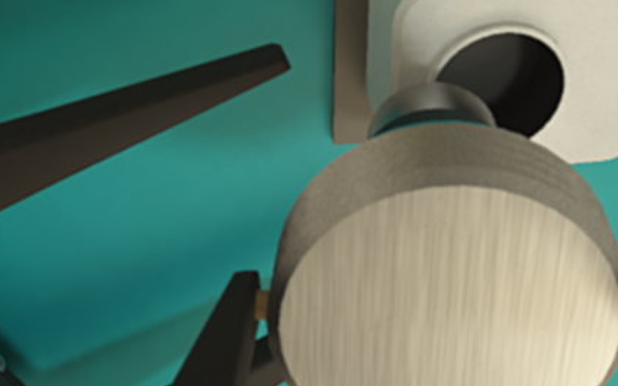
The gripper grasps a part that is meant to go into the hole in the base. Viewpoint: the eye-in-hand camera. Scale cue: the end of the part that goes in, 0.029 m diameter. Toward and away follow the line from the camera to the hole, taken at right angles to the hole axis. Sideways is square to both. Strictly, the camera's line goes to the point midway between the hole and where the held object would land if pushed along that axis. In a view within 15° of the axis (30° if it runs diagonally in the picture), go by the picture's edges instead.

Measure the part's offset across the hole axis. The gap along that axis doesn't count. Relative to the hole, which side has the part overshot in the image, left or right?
Left
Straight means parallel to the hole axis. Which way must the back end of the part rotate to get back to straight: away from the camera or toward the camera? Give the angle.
Away from the camera, 10°
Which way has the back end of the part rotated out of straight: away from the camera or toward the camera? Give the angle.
Toward the camera, 10°
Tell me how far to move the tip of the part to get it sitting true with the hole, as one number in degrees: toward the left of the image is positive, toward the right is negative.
7°
